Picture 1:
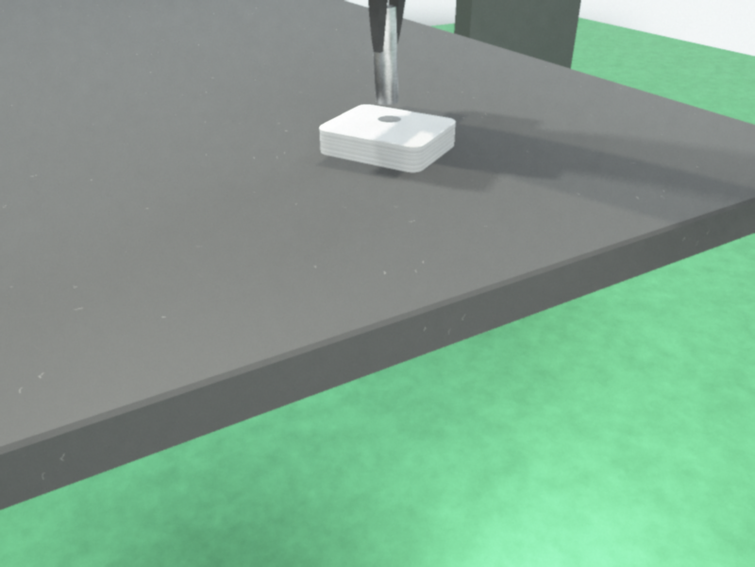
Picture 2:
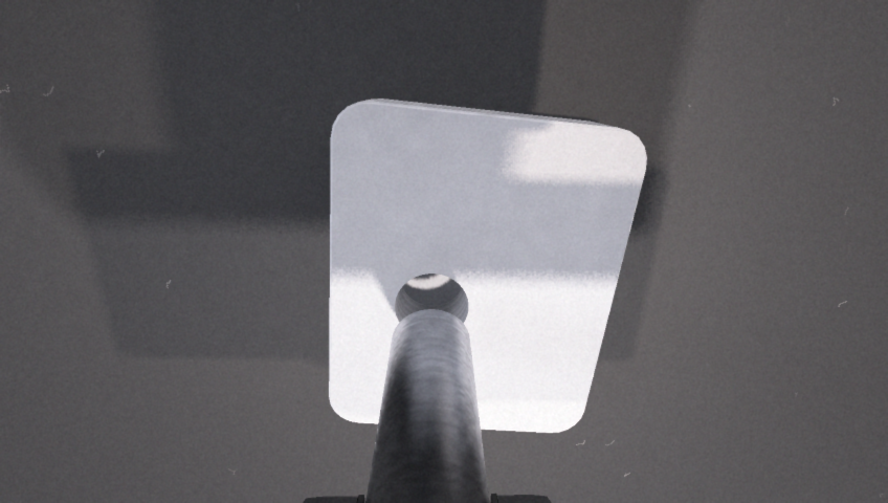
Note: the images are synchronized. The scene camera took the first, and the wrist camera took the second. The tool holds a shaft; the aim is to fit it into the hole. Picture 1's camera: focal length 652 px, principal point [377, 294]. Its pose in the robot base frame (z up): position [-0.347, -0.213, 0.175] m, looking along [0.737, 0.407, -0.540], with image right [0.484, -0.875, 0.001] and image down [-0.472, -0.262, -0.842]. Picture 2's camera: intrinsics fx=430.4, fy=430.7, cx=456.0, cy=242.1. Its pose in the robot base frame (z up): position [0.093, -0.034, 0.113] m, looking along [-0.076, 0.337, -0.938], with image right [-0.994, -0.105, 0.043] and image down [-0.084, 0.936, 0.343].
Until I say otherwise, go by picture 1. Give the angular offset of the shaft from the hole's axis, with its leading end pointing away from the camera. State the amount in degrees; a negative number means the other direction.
-1.2

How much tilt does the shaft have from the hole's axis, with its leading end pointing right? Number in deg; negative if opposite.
2.9

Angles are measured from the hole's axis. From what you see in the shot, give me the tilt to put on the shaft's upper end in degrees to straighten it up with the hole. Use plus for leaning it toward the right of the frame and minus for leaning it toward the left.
2.9°

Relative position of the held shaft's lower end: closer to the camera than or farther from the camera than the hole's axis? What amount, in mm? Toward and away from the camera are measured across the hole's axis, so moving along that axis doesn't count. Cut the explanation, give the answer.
Farther, 1 mm

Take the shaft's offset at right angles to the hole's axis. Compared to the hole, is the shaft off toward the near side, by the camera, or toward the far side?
Toward the far side, 1 mm.
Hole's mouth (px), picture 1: [389, 118]
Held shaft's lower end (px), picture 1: [387, 101]
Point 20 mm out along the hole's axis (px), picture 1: [389, 92]
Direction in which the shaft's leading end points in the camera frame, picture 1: [0.05, 0.85, 0.52]
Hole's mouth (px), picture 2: [431, 307]
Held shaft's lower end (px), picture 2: [431, 343]
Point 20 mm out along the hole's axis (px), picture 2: [430, 354]
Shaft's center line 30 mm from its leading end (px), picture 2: [428, 458]
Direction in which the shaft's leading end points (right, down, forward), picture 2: [-0.04, -0.39, 0.92]
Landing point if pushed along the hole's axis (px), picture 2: [431, 313]
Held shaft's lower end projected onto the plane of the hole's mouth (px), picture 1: [387, 118]
